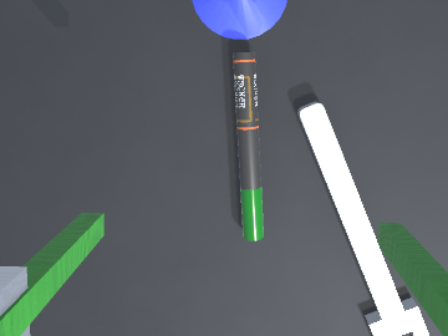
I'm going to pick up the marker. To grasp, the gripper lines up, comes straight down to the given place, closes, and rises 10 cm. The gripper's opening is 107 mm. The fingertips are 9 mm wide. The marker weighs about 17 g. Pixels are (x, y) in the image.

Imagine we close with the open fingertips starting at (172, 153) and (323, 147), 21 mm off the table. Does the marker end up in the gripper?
No
